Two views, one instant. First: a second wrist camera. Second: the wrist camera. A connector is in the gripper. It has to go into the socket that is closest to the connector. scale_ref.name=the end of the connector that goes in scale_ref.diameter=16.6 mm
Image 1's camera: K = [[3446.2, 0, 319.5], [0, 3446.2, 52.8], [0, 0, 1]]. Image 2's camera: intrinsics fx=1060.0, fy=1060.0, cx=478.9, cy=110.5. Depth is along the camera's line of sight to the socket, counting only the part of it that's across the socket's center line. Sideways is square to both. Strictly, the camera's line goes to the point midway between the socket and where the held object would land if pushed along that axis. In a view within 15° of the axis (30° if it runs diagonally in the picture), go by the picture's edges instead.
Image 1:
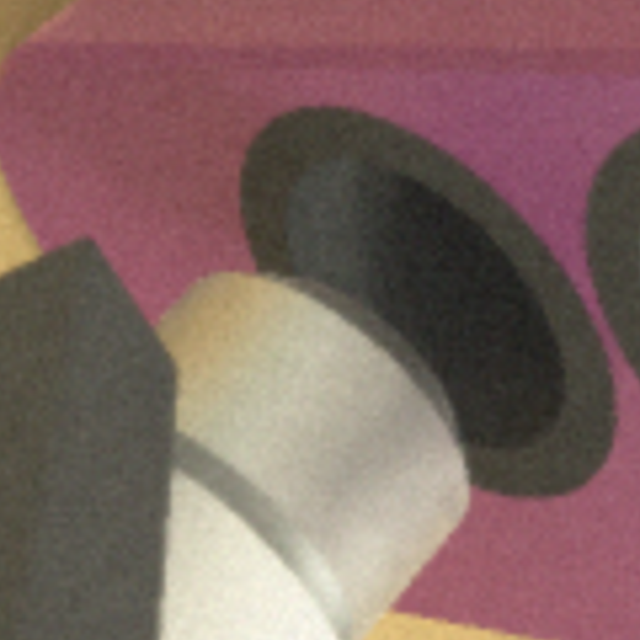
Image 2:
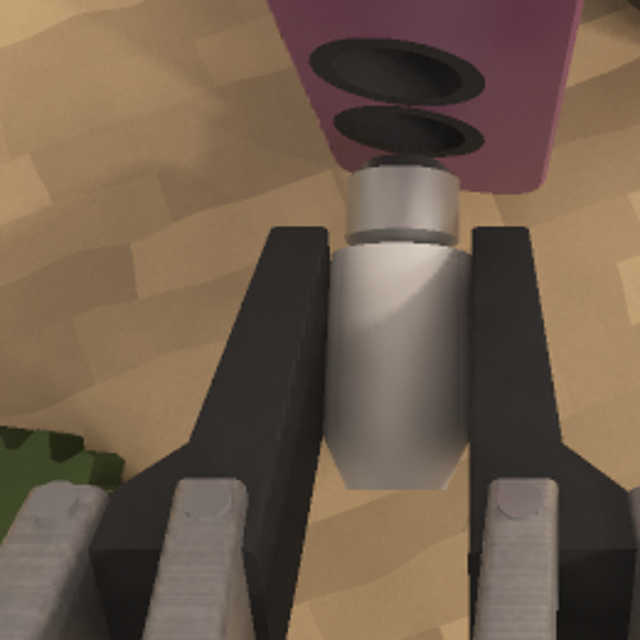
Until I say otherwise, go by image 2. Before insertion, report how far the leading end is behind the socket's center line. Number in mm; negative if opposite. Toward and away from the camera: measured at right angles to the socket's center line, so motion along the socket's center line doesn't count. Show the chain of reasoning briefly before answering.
Image 2: leading end at [404, 165], socket at [408, 132]
Image 1: leading end at [353, 370], socket at [422, 306]
Let g be the gap along the axis, d the offset away from image 2's camera, and s the offset to the right in image 2
s ≈ 0.0 mm
In image 2 it looks 4.9 mm out along the axis: 0.95 g + 0.31 d = 4.9
In image 1 it looks 0.0 mm across the axis (down is positive): -0.6 d + 0.8 s = 0.0
Solving: g = 5.2 mm, d = 0.0 mm
Answer: 0.0
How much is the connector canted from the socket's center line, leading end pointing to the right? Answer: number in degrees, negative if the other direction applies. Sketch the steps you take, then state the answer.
Leading end at [404, 165]
30 mm back along its center line: [399, 370]
If it were straight, that would be at [375, 369]
The difference has a component of 23.9 px to the right
At about 7.14 px/mm, that's 23.9 / 7.14 = 3.3 mm
Its back end leans asin(3.3 / 30) = 6° that way, so its leading end points to the left
Answer: -6
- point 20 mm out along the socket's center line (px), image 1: [144, 565]
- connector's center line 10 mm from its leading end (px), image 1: [225, 518]
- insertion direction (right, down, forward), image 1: [0.64, -0.54, 0.55]
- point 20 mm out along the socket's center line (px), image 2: [390, 262]
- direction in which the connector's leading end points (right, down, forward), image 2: [0.00, -0.94, 0.33]
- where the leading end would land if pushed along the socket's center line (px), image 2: [408, 132]
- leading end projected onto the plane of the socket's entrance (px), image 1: [422, 306]
